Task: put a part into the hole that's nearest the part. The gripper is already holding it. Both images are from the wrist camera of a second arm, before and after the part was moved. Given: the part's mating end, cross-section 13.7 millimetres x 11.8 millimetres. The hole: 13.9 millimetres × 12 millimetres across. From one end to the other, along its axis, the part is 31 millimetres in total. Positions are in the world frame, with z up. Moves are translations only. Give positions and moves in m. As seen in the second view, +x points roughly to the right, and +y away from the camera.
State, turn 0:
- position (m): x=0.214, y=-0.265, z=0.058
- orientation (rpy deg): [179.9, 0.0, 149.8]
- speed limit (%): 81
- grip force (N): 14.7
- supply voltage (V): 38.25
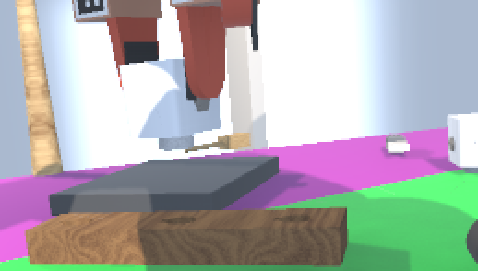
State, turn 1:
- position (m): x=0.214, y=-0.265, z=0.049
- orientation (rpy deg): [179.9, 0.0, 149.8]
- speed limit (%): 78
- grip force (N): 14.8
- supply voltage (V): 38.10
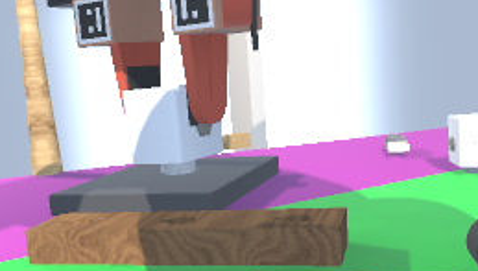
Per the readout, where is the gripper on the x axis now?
0.214
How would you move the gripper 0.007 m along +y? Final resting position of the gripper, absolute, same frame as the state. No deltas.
x=0.214, y=-0.258, z=0.049
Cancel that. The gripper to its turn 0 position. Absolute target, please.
x=0.214, y=-0.265, z=0.058
